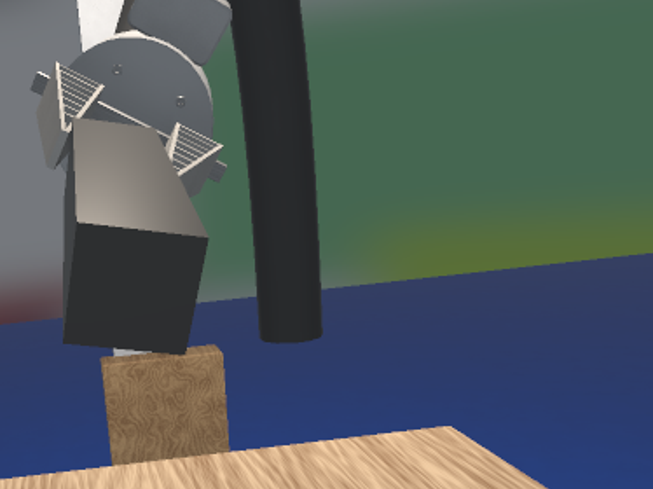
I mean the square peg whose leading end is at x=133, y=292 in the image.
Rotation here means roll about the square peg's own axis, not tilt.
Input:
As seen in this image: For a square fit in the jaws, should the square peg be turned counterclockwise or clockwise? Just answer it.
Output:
clockwise
